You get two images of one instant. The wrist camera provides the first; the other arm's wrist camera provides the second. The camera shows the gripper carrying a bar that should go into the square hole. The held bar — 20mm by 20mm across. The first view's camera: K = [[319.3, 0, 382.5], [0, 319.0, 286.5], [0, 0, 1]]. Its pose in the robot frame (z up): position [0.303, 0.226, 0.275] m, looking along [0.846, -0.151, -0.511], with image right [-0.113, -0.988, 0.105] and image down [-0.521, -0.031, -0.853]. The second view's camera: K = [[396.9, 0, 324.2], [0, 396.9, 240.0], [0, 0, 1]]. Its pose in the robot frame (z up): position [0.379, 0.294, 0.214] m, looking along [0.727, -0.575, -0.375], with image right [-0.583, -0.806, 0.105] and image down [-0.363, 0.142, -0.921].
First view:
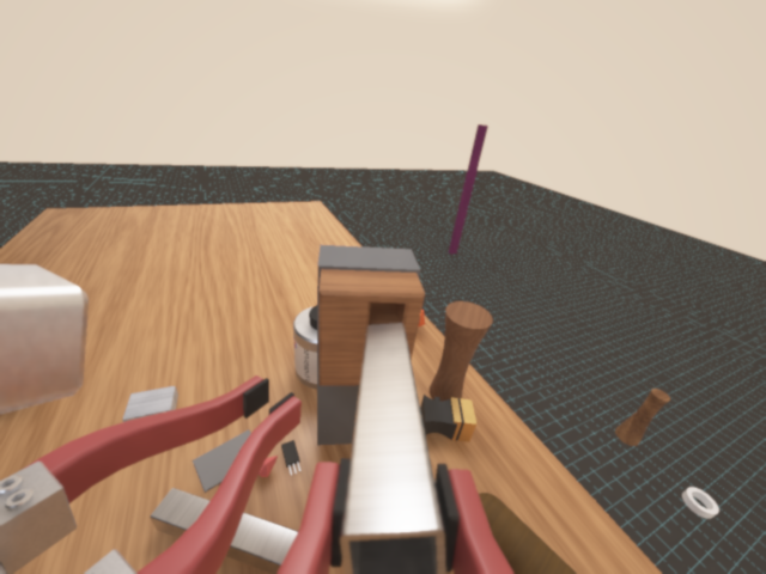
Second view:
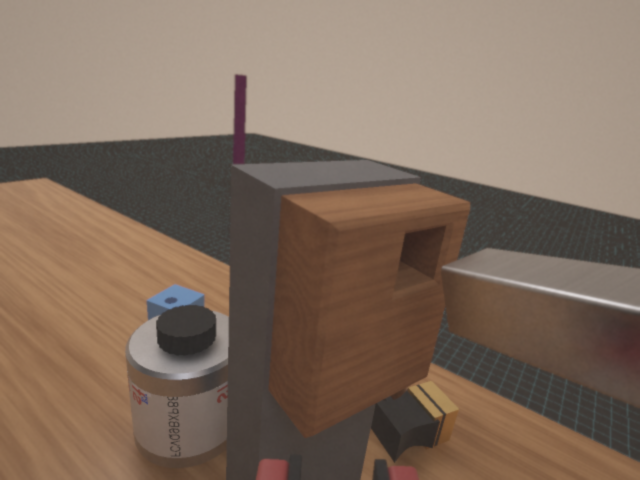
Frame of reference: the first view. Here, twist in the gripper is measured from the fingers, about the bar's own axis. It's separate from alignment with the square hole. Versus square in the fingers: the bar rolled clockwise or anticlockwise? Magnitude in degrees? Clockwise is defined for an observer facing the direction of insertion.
Anticlockwise, 8°

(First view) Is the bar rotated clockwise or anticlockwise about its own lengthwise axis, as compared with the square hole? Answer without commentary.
Anticlockwise

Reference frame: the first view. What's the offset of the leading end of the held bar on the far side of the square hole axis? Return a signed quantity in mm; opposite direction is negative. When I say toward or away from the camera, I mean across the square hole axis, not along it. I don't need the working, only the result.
0

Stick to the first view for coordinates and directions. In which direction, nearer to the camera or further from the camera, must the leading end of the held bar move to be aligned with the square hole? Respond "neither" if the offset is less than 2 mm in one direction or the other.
neither

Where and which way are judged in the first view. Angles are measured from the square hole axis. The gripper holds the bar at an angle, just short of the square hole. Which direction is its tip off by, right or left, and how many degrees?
Right, 3 degrees

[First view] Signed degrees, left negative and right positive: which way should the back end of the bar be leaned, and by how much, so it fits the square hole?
+3°

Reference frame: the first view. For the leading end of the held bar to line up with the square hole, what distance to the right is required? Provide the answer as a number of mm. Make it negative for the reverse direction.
+2

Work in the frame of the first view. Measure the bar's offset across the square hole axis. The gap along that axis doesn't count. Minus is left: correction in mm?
2 mm

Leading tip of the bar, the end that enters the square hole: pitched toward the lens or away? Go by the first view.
Away

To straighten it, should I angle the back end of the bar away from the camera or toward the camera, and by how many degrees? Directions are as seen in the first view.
Away from the camera, 18 degrees
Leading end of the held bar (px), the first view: (386, 341)
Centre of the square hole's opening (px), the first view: (386, 319)
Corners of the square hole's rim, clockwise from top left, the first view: (370, 304), (406, 305), (401, 332), (368, 332)
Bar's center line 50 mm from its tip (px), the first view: (388, 394)
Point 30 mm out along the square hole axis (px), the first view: (393, 354)
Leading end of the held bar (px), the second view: (470, 289)
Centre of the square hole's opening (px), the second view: (423, 260)
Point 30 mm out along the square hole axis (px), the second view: (508, 304)
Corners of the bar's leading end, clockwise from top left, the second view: (440, 267), (490, 247), (497, 310), (449, 334)
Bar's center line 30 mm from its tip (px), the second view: (578, 317)
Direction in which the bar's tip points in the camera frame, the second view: [-0.47, -0.10, 0.88]
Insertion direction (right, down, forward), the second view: [-0.58, -0.36, 0.73]
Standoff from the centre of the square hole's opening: 20 mm
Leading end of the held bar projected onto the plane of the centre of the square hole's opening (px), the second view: (418, 262)
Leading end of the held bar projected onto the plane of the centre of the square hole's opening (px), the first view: (382, 319)

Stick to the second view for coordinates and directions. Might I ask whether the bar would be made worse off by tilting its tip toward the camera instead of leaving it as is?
No
